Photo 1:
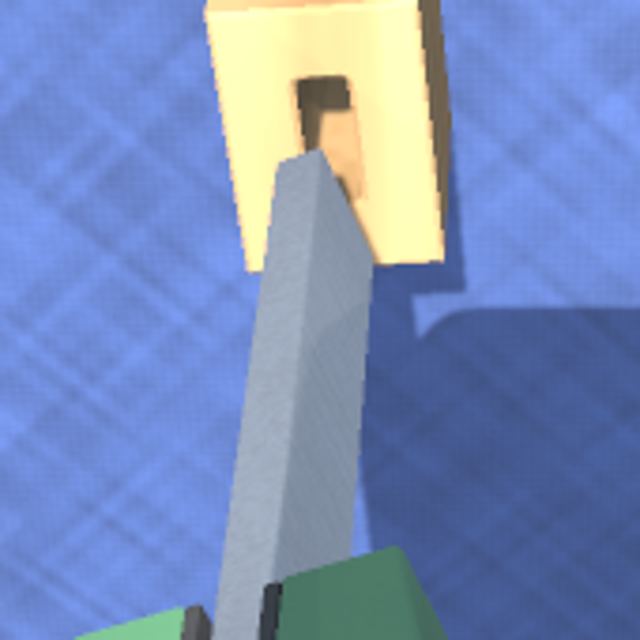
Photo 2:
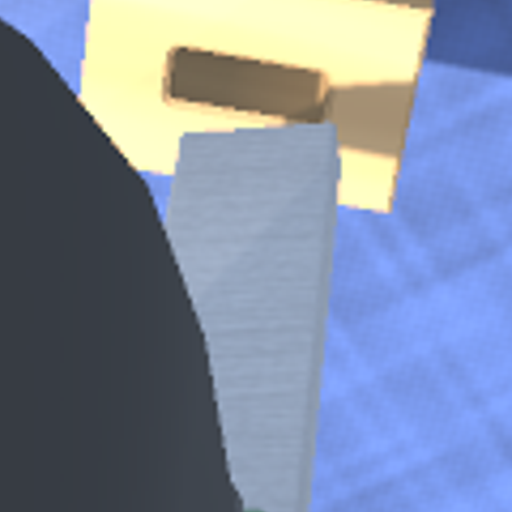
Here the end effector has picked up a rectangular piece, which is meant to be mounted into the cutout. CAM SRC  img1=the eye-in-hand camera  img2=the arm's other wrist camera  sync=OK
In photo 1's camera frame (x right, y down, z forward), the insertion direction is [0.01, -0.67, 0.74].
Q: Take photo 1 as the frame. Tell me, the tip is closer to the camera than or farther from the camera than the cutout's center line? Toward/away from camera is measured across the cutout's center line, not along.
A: Farther
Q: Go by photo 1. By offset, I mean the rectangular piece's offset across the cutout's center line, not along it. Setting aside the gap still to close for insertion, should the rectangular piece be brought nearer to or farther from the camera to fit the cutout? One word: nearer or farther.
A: nearer
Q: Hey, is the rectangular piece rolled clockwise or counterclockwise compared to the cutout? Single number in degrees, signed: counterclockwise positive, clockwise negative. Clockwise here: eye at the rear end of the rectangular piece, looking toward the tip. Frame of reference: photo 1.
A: 16
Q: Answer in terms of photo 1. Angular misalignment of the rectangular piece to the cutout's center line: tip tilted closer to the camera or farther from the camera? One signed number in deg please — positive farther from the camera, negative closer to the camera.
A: 1
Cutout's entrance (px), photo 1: (328, 144)
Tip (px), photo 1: (325, 213)
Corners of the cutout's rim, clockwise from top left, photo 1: (293, 83), (346, 79), (362, 203), (311, 206)
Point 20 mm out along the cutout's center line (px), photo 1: (312, 281)
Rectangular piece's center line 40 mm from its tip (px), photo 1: (292, 529)
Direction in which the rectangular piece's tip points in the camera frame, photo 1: [0.00, -0.66, 0.75]
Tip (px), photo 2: (260, 152)
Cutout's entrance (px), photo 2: (248, 89)
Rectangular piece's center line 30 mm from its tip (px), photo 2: (226, 409)
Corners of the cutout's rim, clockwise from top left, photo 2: (174, 49), (330, 77), (321, 128), (167, 101)
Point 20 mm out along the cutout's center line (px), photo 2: (228, 245)
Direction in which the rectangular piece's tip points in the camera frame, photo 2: [0.02, -0.66, 0.75]
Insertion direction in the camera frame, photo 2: [0.01, -0.67, 0.74]
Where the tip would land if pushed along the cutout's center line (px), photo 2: (268, 92)
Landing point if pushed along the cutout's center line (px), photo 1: (331, 159)
